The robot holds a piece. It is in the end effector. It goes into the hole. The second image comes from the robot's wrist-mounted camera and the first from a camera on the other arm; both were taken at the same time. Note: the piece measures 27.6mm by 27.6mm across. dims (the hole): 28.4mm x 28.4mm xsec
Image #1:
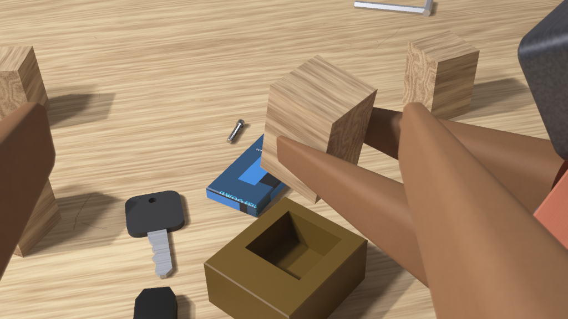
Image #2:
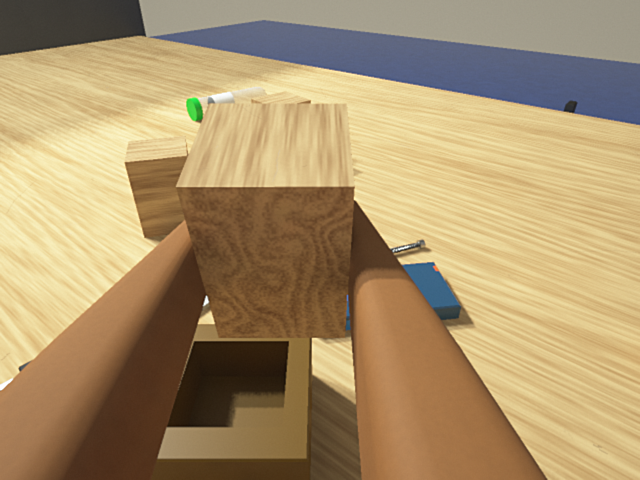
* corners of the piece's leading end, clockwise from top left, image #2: (236, 248), (340, 248), (344, 337), (218, 337)
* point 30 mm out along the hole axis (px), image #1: (292, 187)
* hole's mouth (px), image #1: (293, 243)
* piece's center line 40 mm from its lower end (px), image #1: (324, 89)
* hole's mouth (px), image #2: (233, 379)
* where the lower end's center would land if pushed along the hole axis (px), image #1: (308, 219)
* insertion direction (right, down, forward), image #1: [0.03, 0.78, 0.62]
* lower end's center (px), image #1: (308, 167)
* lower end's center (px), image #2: (285, 289)
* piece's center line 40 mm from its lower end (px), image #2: (272, 144)
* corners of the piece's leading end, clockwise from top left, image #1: (260, 166), (303, 134), (356, 168), (314, 204)
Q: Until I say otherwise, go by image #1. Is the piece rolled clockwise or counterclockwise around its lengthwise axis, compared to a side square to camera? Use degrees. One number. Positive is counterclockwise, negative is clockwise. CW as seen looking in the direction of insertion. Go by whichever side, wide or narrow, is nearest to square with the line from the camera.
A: -30.4
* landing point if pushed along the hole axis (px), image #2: (289, 368)
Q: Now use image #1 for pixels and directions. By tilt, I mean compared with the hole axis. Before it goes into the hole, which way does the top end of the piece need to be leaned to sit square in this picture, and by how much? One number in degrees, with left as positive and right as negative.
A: 7.8°
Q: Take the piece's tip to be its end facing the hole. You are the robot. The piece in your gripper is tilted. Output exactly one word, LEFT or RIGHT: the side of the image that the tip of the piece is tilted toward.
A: LEFT
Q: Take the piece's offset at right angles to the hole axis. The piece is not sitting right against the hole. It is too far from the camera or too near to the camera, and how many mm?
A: Too far from the camera, by 14 mm.
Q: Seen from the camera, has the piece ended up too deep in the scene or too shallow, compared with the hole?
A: Too deep
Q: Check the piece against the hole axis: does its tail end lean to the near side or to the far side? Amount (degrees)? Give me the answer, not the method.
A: near side, 6.5°
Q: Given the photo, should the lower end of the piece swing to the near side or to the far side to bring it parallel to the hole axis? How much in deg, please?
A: near side, 6.5°
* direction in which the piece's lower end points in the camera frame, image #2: [0.00, 0.72, 0.69]
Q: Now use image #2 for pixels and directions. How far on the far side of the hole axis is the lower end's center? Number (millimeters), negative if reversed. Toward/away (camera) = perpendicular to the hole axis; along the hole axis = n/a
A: 1
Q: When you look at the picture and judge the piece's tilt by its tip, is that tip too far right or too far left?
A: The tip is too far right.
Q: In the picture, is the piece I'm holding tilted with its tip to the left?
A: No
